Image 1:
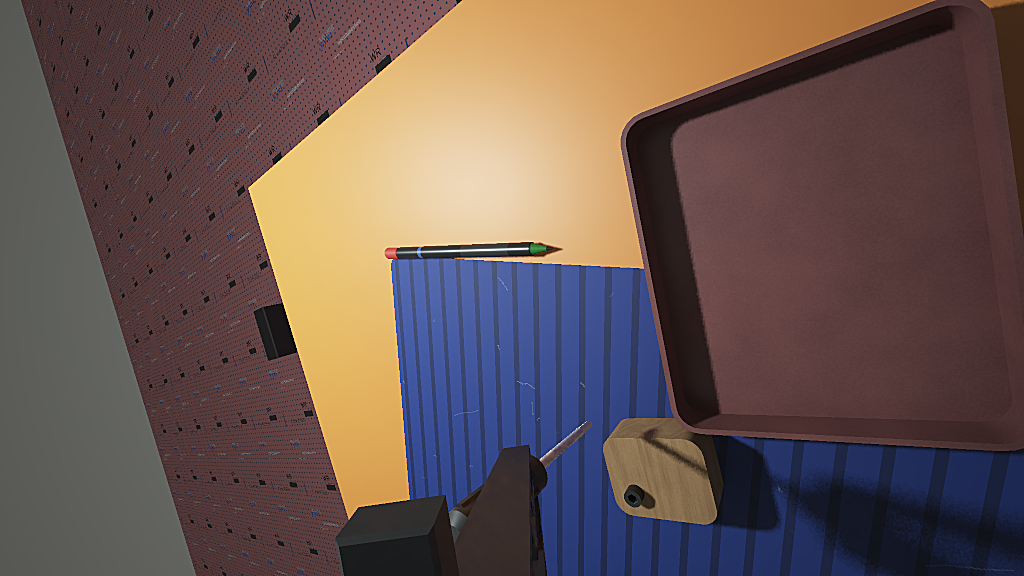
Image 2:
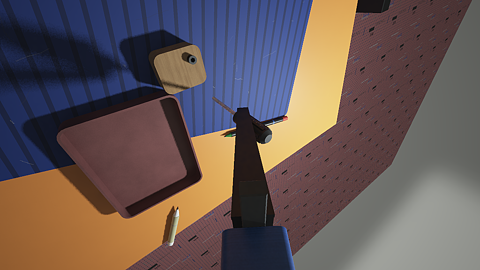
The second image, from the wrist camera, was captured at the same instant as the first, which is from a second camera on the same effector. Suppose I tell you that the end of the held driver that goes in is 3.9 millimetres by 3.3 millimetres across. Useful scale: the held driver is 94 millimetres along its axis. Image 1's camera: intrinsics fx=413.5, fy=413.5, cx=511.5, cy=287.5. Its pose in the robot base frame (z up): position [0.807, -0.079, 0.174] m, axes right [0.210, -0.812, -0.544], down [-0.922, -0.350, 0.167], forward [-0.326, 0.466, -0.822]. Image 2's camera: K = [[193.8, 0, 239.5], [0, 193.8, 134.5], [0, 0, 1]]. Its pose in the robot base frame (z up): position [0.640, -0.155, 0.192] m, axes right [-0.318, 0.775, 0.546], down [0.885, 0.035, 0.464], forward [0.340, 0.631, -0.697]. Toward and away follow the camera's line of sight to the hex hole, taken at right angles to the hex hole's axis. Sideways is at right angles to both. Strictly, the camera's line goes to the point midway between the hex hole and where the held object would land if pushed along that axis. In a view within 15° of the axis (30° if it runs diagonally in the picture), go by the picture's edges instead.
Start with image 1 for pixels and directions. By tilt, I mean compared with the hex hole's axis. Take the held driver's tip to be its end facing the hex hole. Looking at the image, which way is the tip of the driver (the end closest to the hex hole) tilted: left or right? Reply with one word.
right

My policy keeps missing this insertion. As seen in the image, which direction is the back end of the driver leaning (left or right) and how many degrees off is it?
Left, 4 degrees

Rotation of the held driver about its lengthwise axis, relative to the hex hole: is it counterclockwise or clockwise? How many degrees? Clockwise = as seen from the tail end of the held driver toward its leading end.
Can't tell exactly from this view: probably between 16° clockwise and 23° counterclockwise. I'd look again from closer, or from another side.
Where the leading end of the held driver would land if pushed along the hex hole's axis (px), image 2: [209, 95]
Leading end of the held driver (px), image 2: [213, 97]
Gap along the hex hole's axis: 10 mm
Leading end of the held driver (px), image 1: [589, 423]
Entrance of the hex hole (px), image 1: [632, 499]
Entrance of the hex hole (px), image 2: [192, 60]
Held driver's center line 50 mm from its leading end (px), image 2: [238, 116]
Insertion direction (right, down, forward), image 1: [0.54, -0.17, 0.82]
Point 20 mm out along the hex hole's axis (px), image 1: [619, 524]
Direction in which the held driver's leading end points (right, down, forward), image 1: [0.59, -0.11, 0.80]
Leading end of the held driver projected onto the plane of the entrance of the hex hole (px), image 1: [596, 415]
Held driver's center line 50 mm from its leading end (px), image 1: [532, 471]
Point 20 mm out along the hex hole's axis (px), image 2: [200, 64]
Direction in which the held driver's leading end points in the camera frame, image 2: [-0.59, -0.49, 0.64]

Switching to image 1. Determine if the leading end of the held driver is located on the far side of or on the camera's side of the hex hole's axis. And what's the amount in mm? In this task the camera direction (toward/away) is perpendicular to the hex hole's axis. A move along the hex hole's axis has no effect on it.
Camera's side, 27 mm

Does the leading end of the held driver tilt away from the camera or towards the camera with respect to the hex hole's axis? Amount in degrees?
Away, 1°

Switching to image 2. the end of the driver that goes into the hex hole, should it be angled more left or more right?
right

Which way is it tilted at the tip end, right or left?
left

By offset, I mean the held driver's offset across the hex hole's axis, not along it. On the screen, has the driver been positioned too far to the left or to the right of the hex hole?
It has been positioned too far to the right.

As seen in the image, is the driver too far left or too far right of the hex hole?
Too far right

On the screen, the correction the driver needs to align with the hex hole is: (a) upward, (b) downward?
(a) upward

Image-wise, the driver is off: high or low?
Low
